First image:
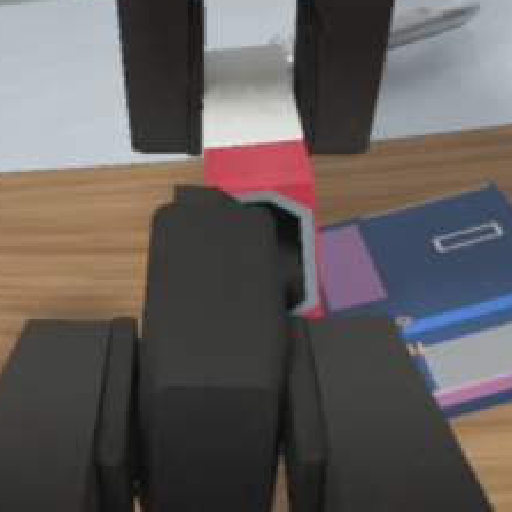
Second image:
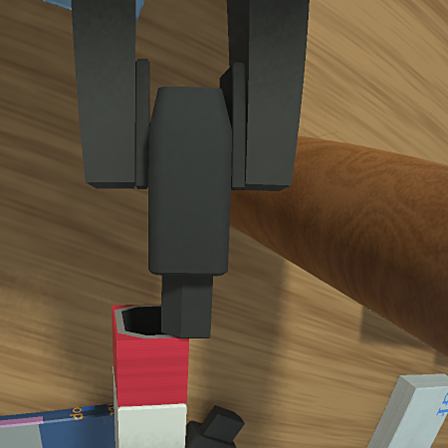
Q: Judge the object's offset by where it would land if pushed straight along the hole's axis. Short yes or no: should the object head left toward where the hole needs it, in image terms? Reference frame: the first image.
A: No

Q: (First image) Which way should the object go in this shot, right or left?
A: It should go right.

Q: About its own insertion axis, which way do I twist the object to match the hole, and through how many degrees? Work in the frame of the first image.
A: Counterclockwise, through 8 degrees.

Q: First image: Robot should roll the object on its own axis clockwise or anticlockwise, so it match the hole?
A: anticlockwise

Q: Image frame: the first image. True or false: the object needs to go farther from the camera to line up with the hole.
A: True

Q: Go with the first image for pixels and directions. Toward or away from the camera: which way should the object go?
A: Away from the camera

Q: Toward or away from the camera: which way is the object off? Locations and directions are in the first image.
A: Toward the camera
